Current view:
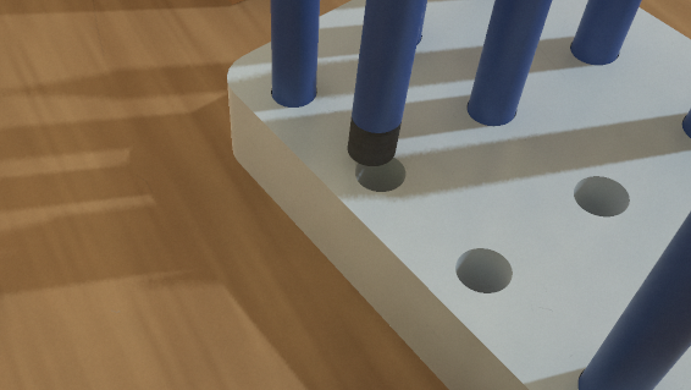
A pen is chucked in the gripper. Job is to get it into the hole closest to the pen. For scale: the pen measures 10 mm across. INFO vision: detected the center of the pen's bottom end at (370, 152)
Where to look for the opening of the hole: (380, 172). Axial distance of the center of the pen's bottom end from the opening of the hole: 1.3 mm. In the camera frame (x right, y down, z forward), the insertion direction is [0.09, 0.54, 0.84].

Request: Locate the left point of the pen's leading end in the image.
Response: (351, 150)

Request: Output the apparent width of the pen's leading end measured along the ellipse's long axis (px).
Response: 38

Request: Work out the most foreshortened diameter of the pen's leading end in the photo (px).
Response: 27

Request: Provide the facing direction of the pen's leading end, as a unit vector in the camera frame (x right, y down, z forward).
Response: [0.07, 0.55, 0.83]

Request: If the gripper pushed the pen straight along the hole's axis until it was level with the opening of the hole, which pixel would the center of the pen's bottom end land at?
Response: (370, 156)

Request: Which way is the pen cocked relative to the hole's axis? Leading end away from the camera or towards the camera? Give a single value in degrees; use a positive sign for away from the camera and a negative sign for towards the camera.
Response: -1

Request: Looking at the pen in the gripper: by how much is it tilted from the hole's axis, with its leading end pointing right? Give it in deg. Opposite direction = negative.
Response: -1

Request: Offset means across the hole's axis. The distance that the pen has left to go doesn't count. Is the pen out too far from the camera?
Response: Yes

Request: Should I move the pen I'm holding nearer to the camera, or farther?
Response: I should move it nearer.
